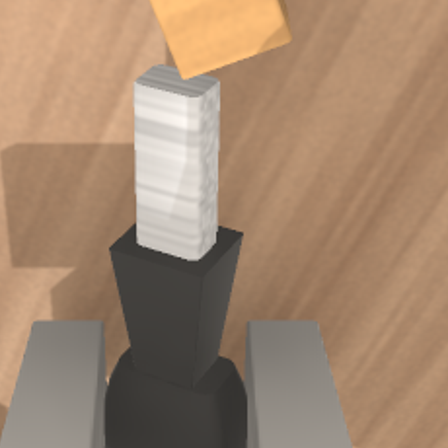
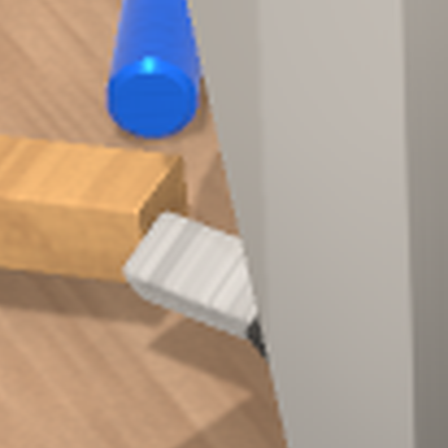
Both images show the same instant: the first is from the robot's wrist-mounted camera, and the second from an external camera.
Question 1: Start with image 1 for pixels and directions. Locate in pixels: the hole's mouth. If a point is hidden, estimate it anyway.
(234, 41)

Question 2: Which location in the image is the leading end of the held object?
(176, 80)

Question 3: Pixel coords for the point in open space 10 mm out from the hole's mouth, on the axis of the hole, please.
(274, 145)

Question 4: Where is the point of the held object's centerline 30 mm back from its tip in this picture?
(176, 369)

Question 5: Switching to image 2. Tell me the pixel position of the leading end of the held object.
(153, 254)

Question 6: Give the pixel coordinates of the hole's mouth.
(164, 220)

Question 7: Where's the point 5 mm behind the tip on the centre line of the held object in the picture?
(200, 272)

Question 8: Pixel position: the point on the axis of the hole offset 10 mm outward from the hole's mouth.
(282, 233)

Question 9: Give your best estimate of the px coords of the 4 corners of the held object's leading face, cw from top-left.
(164, 206), (187, 236), (142, 301), (118, 271)

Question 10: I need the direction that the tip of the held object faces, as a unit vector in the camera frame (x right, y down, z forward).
[-0.82, -0.21, 0.54]

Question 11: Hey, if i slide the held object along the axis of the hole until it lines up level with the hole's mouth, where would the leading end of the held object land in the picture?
(137, 252)

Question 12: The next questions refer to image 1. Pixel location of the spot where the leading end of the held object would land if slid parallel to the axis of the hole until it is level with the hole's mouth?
(170, 66)

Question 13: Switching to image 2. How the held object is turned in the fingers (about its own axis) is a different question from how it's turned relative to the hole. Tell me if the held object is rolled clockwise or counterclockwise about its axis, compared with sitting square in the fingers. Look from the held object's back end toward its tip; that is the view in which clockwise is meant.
counterclockwise

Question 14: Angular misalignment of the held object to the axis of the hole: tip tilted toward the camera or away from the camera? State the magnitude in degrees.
away, 18°

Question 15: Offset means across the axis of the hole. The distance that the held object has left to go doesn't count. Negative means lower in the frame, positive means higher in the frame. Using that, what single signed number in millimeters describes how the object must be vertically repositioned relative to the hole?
+3 mm

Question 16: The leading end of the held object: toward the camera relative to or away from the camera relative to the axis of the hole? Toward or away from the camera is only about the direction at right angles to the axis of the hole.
toward

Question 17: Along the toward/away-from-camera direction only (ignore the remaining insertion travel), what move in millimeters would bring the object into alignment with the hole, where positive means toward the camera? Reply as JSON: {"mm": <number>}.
{"mm": -5}

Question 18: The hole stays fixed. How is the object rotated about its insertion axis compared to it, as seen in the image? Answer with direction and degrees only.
counterclockwise 29 degrees

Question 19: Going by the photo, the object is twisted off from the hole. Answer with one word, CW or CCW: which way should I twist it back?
CW
